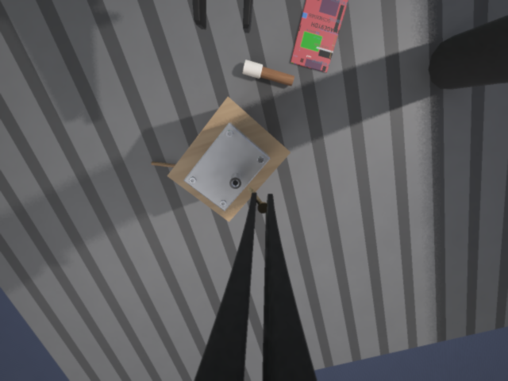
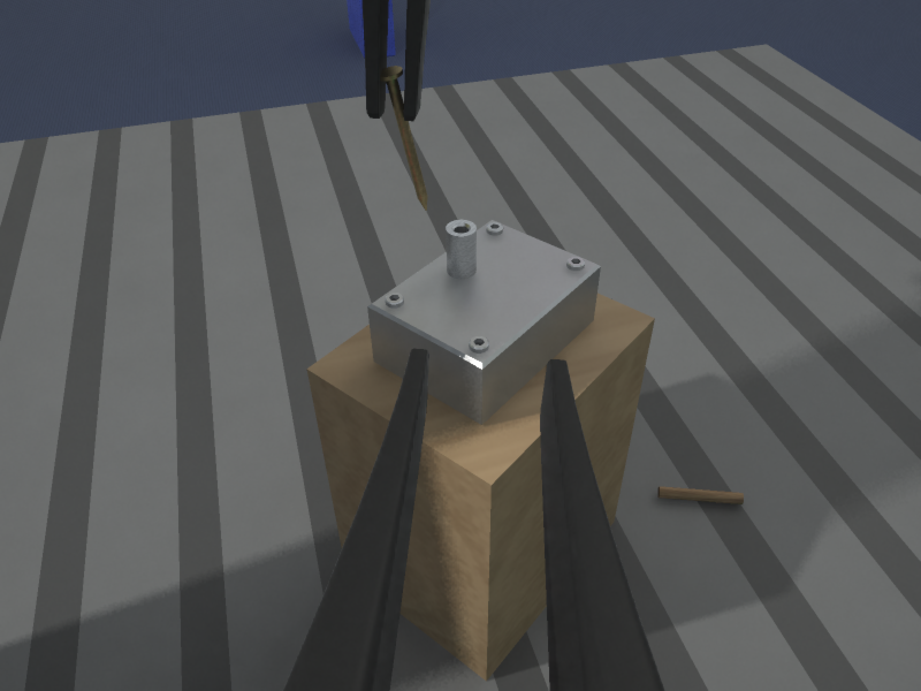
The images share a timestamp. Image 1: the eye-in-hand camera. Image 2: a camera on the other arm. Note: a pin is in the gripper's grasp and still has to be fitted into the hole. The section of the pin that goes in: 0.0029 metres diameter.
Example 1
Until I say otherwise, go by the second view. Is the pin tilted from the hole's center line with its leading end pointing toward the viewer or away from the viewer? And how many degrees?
0.4° toward

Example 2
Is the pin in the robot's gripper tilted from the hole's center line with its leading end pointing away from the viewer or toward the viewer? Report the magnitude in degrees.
0.4° toward

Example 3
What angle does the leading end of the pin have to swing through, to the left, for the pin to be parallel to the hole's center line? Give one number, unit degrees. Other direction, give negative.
+10.7

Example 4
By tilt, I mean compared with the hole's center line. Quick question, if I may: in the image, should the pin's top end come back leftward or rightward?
It should come back 10.7° rightward.

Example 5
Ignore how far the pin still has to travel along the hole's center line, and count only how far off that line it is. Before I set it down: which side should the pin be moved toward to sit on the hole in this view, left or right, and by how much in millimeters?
Right, 9.7 millimeters

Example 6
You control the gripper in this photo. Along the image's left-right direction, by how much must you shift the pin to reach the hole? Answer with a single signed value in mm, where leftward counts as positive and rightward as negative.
-9.7 mm

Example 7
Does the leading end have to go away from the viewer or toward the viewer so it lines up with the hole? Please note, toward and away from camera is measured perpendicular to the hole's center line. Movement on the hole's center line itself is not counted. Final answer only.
Toward

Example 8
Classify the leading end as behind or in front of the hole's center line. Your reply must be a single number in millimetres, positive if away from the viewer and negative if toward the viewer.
+1.6
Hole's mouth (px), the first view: (235, 183)
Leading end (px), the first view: (248, 187)
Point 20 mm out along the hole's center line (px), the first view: (234, 191)
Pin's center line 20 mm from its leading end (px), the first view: (255, 196)
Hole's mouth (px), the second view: (461, 227)
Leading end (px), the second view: (426, 210)
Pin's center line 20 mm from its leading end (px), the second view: (409, 145)
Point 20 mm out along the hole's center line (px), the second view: (460, 164)
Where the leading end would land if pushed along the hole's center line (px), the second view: (426, 225)
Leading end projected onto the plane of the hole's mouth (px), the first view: (248, 185)
